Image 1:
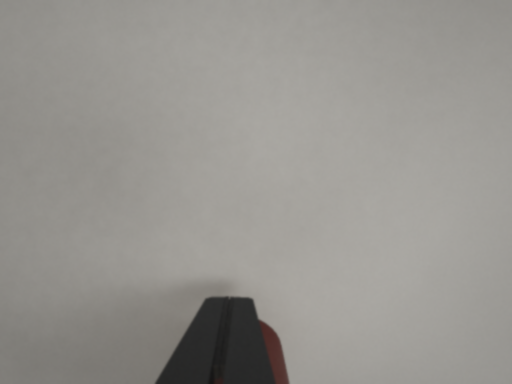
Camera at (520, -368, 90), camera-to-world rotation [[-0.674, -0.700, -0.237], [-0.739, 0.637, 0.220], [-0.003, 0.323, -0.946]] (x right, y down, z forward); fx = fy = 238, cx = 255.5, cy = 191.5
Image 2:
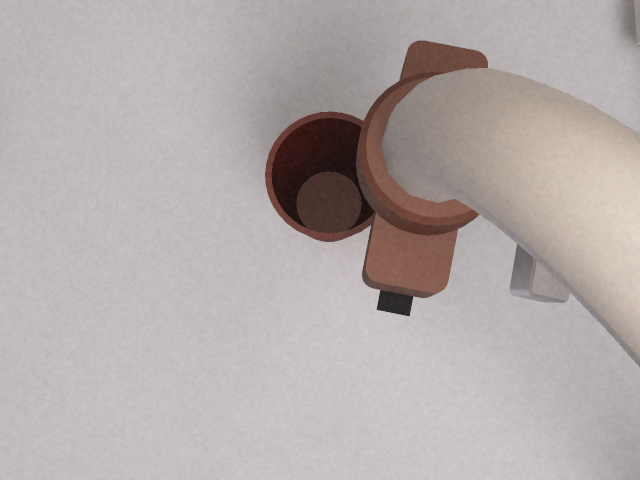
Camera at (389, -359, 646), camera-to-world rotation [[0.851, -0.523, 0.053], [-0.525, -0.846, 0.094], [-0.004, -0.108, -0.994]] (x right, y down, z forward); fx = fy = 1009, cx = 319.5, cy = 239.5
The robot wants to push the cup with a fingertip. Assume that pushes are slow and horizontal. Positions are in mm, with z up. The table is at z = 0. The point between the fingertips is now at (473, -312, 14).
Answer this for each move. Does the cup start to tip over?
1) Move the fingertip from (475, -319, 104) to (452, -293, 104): Yes.
